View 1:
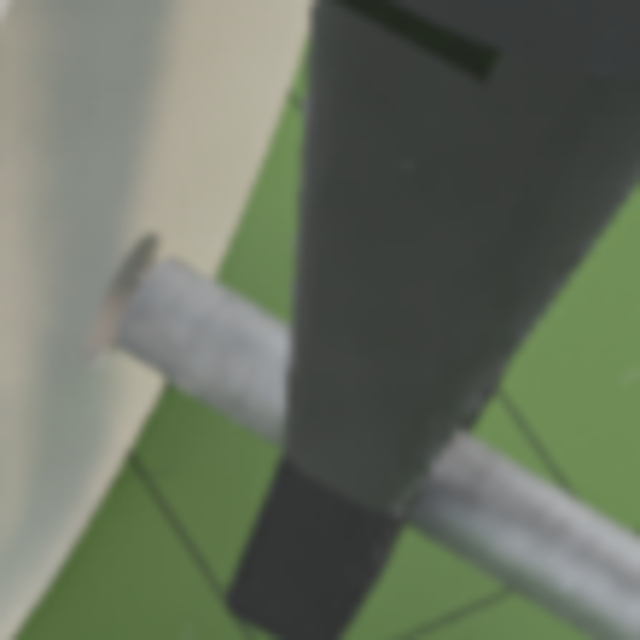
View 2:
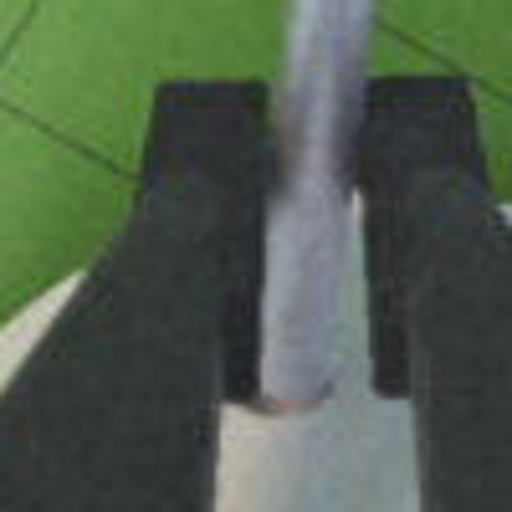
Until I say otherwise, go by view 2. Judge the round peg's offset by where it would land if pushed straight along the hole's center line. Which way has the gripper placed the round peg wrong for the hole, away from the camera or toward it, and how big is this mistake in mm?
Toward the camera, 2.2 mm.
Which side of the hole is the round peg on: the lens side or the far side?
the lens side
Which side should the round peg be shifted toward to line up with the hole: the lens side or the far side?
the far side
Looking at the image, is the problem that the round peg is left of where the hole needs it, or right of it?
It's right of it.
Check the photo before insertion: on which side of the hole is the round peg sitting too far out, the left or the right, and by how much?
The right, 0.7 mm
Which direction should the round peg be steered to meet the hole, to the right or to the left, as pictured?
It should be steered to the left.
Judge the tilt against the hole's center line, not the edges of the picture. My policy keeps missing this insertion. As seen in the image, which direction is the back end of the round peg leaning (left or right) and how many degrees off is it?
Right, 7 degrees
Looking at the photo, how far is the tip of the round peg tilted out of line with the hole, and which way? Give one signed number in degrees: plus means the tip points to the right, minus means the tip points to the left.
-7°
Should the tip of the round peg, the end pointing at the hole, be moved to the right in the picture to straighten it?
Yes
